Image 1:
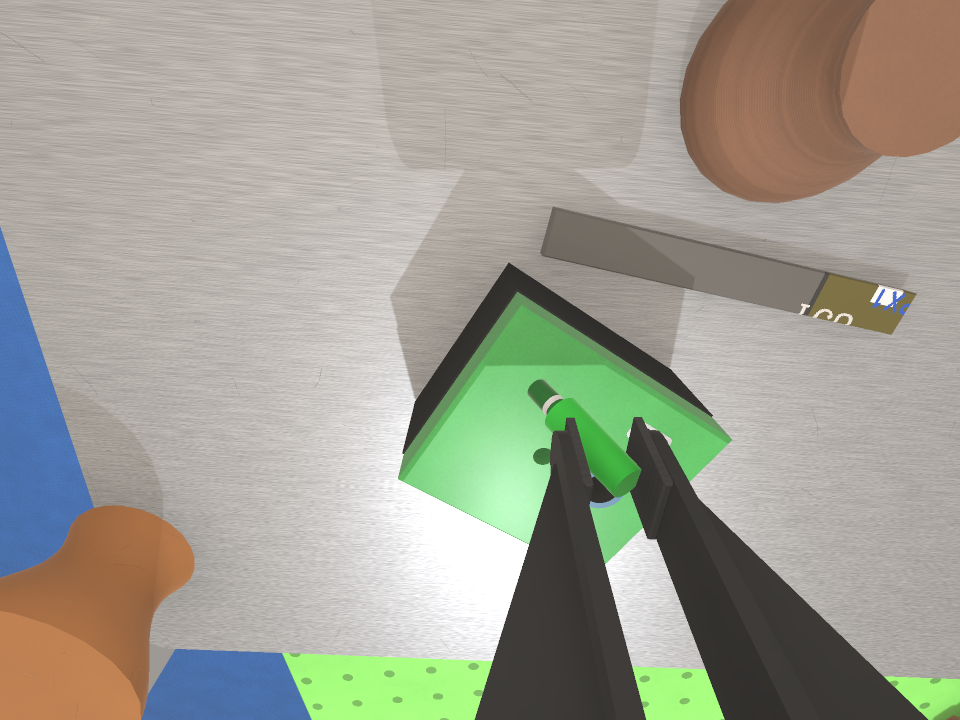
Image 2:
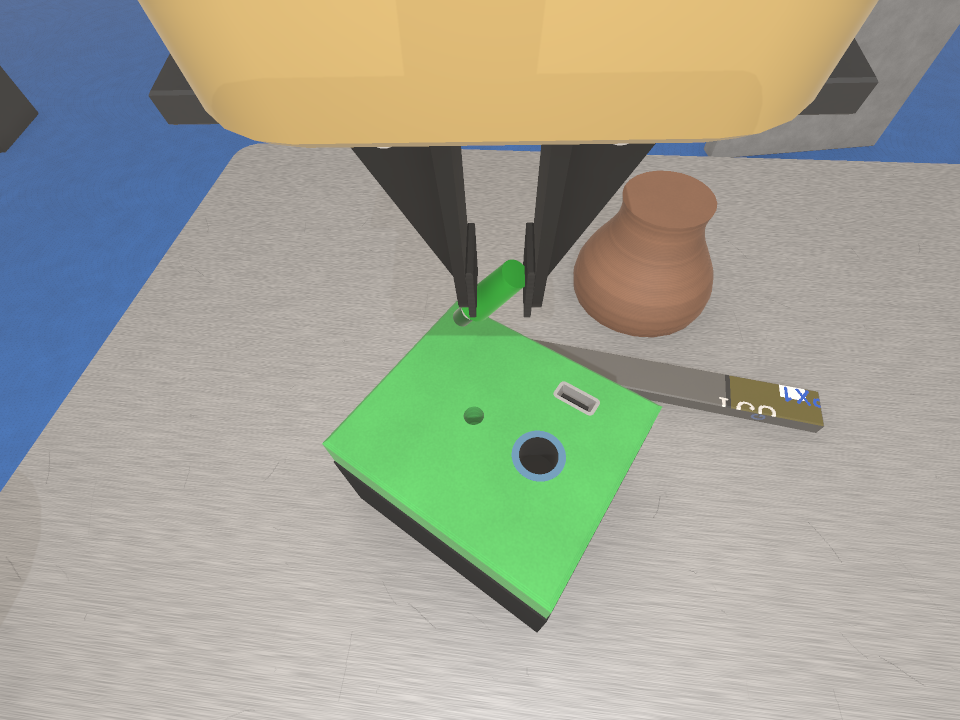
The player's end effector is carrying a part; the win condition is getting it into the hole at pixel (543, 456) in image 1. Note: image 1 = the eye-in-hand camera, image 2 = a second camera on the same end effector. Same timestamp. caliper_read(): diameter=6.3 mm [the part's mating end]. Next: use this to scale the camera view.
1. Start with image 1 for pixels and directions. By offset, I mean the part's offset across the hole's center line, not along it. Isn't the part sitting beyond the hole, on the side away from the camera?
No
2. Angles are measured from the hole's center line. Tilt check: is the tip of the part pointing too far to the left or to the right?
left
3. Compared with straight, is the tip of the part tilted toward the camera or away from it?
The tip is tilted 23° toward the camera.
